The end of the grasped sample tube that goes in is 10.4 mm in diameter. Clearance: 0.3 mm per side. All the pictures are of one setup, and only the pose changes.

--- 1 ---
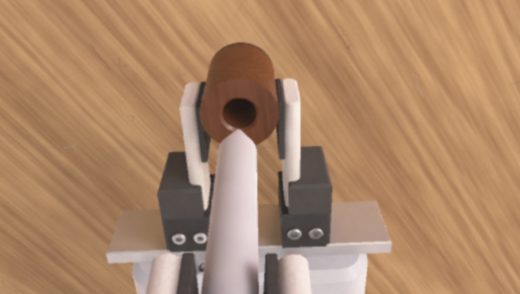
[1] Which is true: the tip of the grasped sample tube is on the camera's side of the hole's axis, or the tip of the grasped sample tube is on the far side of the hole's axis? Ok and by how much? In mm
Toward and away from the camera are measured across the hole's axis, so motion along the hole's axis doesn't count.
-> 0.0 mm

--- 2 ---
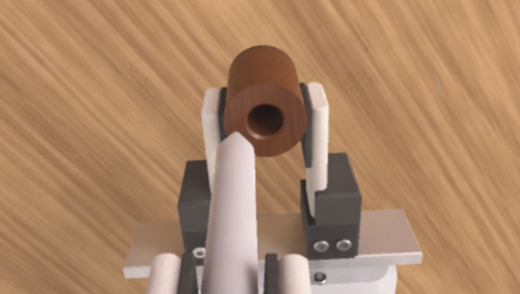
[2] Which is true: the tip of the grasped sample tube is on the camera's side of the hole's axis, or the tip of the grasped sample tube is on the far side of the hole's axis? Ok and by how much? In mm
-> Far side, 2.8 mm
